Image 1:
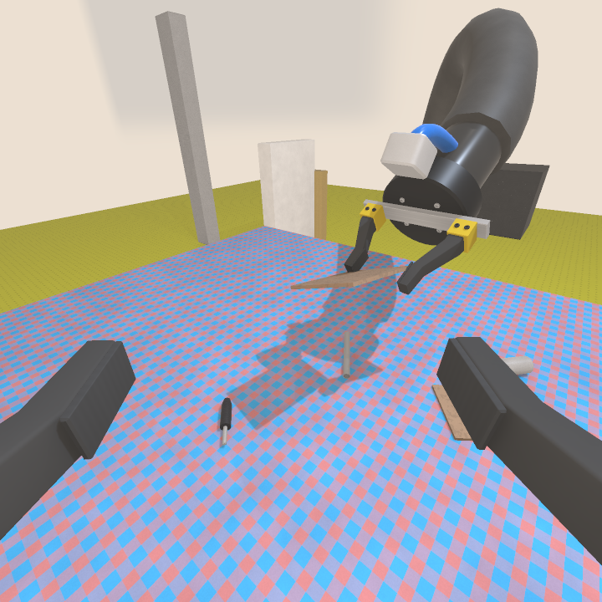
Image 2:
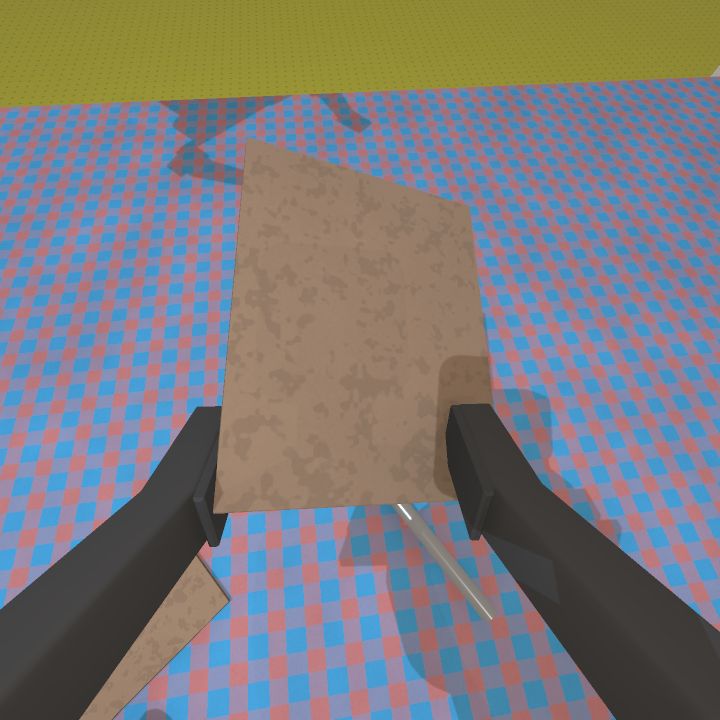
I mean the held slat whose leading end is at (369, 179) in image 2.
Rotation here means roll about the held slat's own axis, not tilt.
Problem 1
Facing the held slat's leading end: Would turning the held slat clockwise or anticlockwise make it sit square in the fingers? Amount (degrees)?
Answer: 21 degrees clockwise

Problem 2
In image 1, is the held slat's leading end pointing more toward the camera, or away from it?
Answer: Toward
